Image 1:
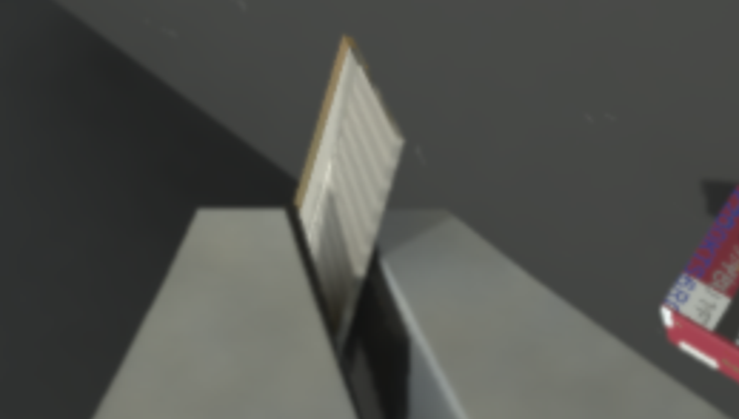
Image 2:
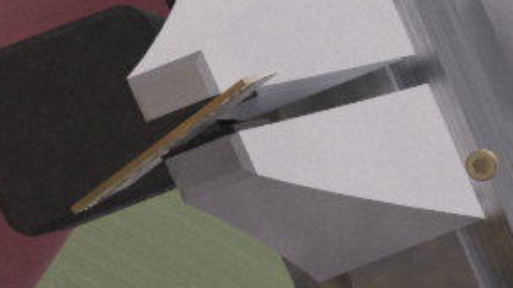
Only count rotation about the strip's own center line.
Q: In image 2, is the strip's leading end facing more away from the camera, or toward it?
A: toward

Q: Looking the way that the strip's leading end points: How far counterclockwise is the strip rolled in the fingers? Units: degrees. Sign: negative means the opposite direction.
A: -16

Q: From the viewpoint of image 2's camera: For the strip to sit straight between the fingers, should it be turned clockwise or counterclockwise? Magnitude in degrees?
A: 16 degrees clockwise

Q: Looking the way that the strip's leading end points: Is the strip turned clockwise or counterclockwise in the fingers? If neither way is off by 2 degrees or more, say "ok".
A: clockwise
